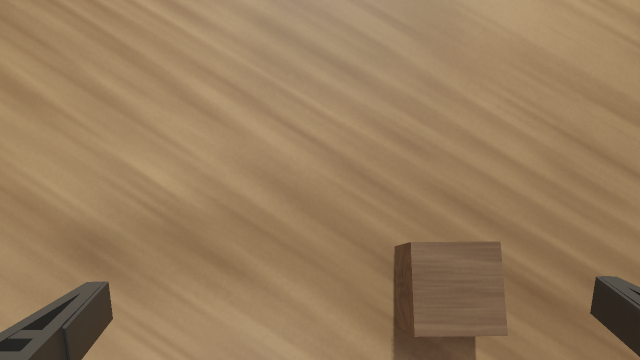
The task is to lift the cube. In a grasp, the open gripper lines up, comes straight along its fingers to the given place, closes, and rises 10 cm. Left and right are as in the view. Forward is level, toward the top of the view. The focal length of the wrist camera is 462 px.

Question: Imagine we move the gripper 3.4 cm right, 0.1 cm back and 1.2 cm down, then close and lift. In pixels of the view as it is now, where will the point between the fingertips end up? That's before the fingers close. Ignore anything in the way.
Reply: (482, 299)

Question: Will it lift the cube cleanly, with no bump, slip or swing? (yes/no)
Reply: yes

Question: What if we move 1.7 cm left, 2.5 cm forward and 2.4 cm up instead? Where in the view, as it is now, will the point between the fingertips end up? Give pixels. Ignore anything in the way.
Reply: (272, 165)

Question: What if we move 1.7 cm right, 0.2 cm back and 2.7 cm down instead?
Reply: (406, 299)

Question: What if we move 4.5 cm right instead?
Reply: (553, 297)
